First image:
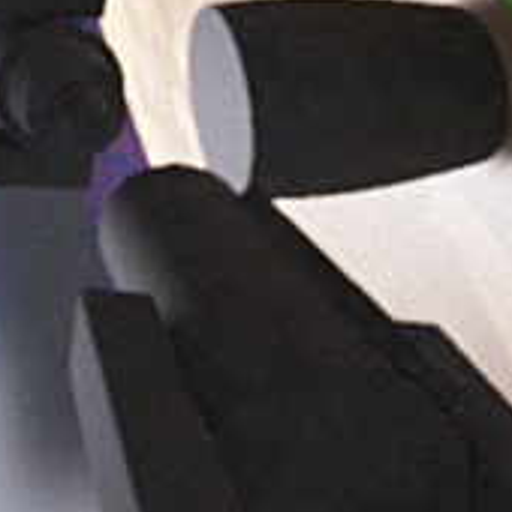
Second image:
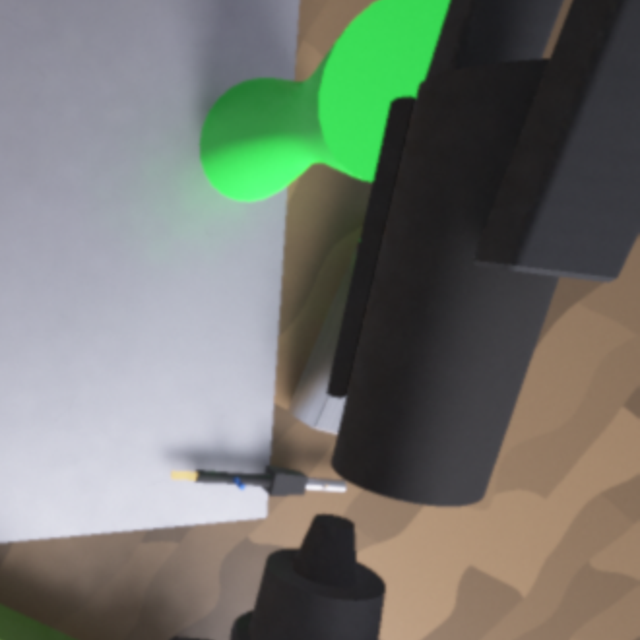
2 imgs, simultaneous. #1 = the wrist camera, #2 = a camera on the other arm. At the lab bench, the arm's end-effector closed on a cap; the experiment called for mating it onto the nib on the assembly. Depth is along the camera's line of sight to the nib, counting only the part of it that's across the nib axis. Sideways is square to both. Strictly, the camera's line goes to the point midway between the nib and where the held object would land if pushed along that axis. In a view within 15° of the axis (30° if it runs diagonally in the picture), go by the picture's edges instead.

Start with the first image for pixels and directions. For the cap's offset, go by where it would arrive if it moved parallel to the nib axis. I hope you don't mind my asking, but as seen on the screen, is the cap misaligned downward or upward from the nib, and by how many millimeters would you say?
Downward, 13.3 mm
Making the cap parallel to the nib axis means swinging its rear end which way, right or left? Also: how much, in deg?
5° right
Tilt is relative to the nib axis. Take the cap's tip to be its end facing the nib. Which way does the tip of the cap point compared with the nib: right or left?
Right
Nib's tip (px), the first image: (89, 123)
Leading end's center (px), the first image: (173, 231)
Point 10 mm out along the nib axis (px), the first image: (110, 146)
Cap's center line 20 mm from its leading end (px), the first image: (221, 304)
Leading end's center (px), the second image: (403, 478)
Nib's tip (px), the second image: (334, 520)
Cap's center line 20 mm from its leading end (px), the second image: (443, 336)
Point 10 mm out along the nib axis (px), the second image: (349, 445)
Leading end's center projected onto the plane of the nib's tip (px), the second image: (398, 496)
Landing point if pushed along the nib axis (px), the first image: (166, 223)
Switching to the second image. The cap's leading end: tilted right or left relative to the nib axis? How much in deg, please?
2° left
